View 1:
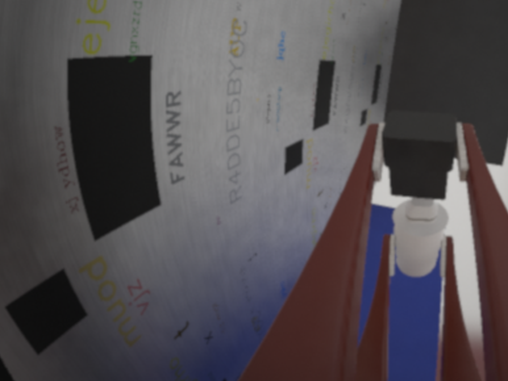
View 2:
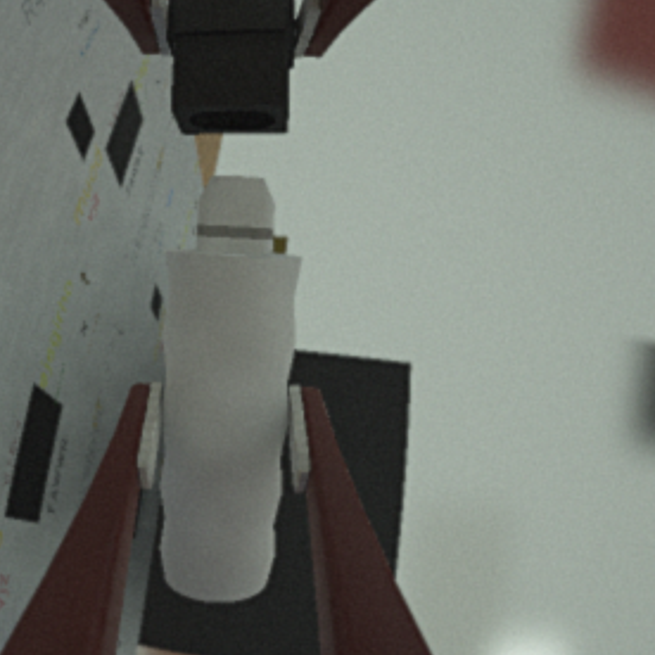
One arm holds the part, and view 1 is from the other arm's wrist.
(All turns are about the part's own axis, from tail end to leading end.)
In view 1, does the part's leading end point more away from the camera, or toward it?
Toward
